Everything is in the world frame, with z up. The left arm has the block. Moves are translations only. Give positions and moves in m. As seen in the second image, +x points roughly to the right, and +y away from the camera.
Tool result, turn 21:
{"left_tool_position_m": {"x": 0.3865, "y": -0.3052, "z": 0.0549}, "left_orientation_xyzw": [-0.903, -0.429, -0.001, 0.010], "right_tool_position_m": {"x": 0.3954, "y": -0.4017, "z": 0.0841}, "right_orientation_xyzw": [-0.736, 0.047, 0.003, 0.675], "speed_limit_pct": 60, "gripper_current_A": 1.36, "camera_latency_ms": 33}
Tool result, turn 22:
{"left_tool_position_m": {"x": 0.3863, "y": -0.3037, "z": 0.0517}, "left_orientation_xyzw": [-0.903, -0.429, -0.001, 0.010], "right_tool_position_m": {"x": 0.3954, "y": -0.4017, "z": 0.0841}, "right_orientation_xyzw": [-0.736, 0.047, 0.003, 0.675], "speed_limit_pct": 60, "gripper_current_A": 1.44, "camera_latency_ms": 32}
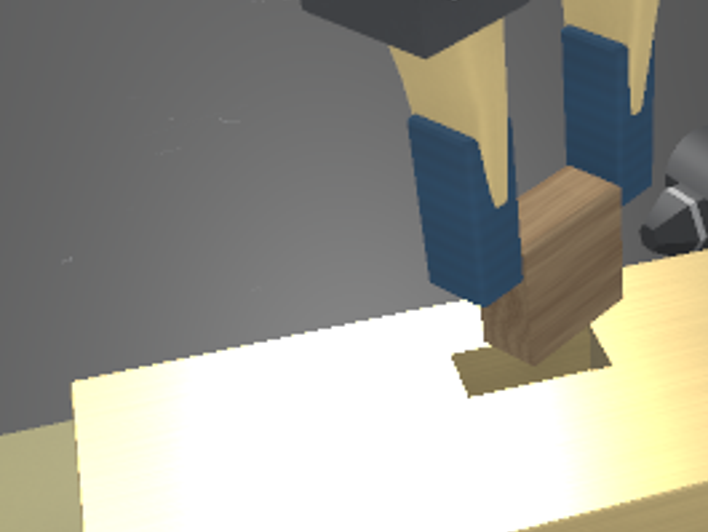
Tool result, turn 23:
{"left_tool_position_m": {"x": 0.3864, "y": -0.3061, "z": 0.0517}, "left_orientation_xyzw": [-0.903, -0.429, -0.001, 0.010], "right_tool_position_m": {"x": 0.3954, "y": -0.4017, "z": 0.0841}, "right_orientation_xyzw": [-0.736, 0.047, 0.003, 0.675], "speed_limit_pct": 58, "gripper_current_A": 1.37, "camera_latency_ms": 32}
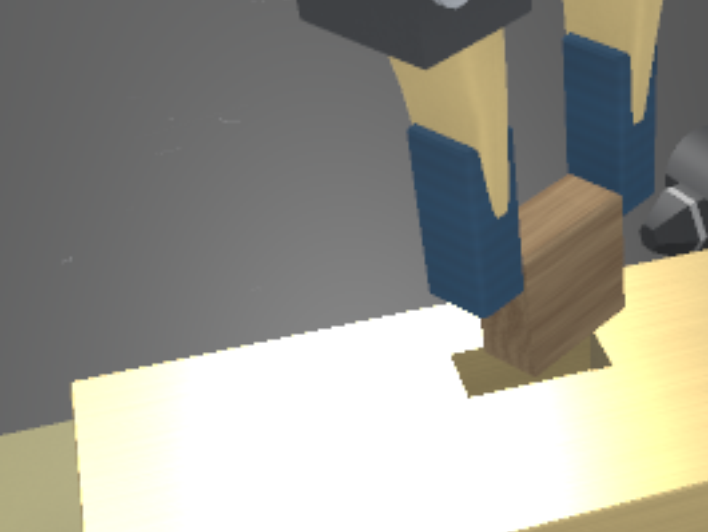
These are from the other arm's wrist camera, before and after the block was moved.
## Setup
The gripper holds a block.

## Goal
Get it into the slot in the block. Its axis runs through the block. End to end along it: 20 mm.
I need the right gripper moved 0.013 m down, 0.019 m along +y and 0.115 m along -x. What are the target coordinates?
{"x": 0.2804, "y": -0.3827, "z": 0.0711}
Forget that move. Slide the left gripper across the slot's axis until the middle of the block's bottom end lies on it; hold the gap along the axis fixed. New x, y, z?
{"x": 0.3826, "y": -0.3110, "z": 0.0517}
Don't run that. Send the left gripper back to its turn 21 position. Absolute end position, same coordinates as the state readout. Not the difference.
{"x": 0.3865, "y": -0.3052, "z": 0.0549}
